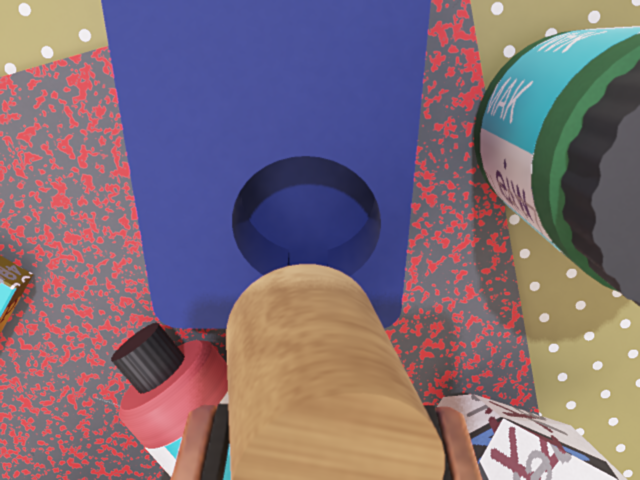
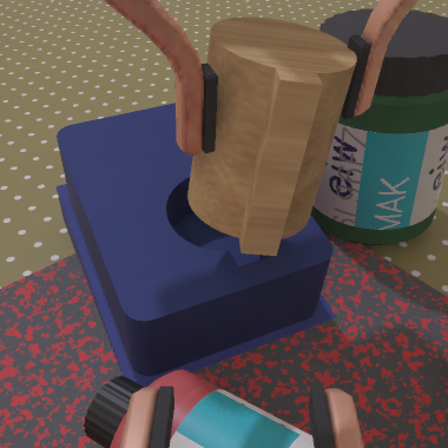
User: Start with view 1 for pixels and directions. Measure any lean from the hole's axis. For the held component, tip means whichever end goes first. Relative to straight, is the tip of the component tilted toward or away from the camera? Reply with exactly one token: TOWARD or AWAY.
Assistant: AWAY
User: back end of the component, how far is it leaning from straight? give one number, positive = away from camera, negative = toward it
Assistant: -7.2°
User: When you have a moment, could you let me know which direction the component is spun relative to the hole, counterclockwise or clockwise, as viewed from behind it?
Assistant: Clockwise
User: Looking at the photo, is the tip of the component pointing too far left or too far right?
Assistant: It's pointing too far left.
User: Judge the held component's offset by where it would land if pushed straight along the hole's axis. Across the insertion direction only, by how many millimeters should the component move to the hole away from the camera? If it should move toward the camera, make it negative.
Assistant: -15.9 mm
